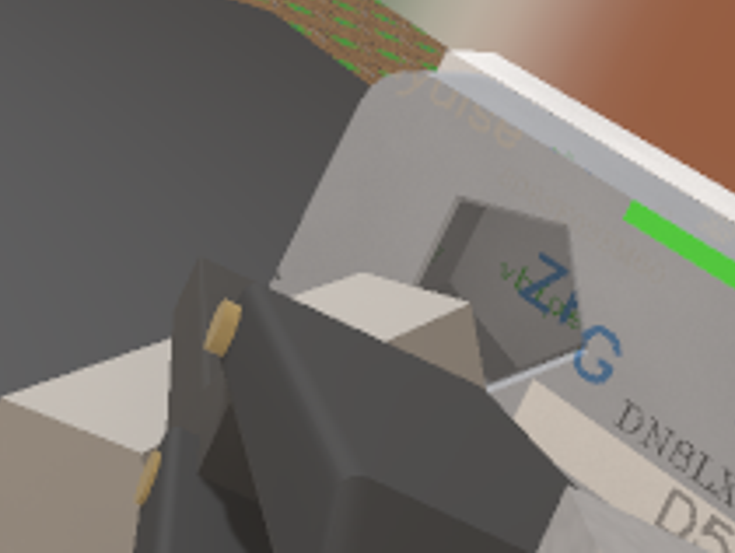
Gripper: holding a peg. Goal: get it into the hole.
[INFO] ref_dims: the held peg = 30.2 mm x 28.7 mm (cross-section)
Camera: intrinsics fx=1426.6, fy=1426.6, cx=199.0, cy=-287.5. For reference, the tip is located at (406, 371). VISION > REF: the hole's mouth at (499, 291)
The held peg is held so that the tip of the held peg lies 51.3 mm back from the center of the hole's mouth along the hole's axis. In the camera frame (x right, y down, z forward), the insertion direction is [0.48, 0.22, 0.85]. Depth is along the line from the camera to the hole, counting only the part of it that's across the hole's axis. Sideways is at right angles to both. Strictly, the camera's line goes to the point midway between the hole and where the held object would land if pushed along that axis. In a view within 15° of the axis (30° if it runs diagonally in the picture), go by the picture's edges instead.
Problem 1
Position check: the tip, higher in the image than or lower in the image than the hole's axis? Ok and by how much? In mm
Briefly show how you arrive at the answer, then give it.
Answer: Tip at (406, 371), hole at (499, 291)
Gap along the axis ≈ 51.3 mm
Pushed straight in, it lands at (503, 324)
Its miss has a component of 31.9 px toward the bottom of the picture
Scale that way ≈ 5.84 px/mm
Offset = 31.9 / 5.84 = 5.5 mm
Final answer: 5.5 mm lower
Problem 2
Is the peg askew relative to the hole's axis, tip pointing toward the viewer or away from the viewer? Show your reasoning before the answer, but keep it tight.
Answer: Tip at (406, 371)
50 mm back along its center line: (250, 450)
If it were straight, that would be at (267, 437)
The difference has a component of 20.5 px away from the viewer
At about 6.88 px/mm, that's 20.5 / 6.88 = 3.0 mm
Its rear end leans asin(3.0 / 50) = 3° that way, so its tip points toward the viewer
Final answer: Toward
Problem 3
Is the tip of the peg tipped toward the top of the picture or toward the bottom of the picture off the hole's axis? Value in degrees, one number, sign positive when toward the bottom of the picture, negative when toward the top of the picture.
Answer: -1
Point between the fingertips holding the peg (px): (198, 458)
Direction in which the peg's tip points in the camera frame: [0.52, 0.18, 0.83]
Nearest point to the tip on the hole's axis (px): (402, 331)
